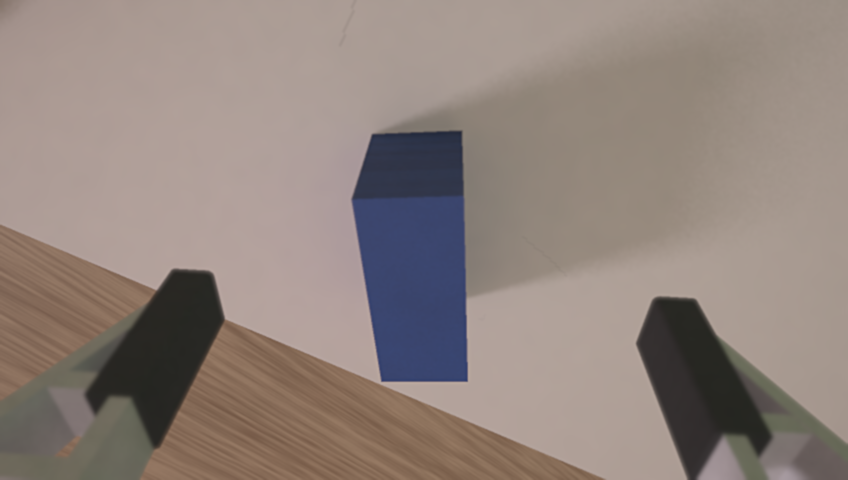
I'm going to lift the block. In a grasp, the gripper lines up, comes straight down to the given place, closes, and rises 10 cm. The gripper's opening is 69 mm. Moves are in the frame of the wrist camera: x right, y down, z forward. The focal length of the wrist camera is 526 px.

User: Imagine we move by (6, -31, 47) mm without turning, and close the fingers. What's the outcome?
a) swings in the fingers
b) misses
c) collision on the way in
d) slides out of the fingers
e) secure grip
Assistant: e

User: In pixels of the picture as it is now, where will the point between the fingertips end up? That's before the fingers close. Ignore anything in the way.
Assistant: (450, 162)
